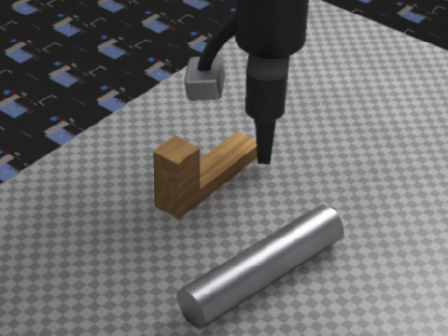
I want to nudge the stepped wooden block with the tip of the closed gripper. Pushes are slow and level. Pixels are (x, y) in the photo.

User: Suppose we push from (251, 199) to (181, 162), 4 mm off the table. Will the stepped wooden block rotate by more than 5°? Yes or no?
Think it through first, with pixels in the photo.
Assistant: In the photo, it goes mostly left.
The center of mass is at (195, 172). Projected to the push's height, it's at (196, 187).
The push's line passes above the center of mass.
Pushing left, above the center of mass, turns it counterclockwise.
Answer: Yes
